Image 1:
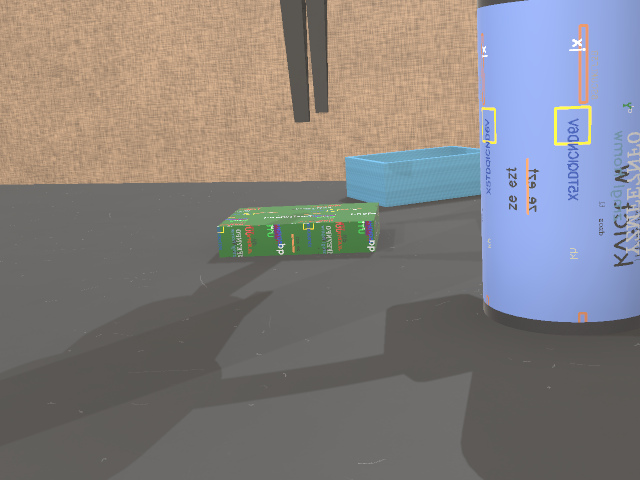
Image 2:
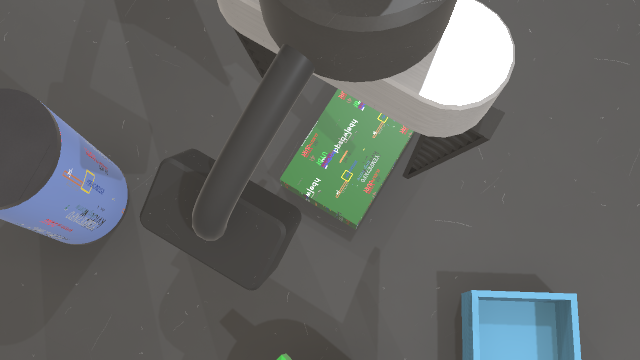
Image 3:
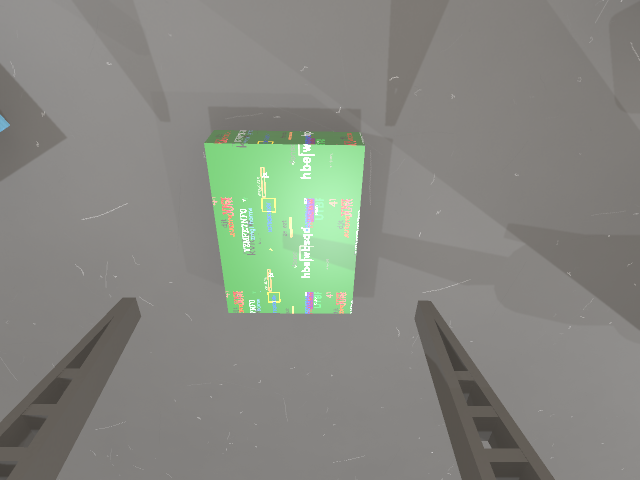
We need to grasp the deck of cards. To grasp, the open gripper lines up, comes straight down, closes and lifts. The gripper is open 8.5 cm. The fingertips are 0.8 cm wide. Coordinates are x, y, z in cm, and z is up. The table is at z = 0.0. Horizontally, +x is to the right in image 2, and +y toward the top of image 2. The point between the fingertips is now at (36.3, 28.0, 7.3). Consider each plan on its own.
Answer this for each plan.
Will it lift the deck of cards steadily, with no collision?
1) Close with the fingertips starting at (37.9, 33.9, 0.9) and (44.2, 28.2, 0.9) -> No
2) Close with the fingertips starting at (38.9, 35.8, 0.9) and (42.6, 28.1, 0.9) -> No
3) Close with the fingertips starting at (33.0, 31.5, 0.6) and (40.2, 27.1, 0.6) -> Yes
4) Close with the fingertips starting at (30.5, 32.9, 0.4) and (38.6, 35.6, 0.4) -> No
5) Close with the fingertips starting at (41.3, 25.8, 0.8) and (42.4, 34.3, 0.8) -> No
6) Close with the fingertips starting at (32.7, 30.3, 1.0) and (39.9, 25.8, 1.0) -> Yes
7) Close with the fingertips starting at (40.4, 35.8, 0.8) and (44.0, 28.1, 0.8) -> No
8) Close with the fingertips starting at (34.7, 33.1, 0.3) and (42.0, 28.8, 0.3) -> Yes
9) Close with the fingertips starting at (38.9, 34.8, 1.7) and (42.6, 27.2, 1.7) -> No
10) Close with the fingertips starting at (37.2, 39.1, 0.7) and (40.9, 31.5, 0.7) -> No
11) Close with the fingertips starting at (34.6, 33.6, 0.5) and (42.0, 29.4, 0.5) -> Yes
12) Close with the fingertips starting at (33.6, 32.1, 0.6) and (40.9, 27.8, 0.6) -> Yes
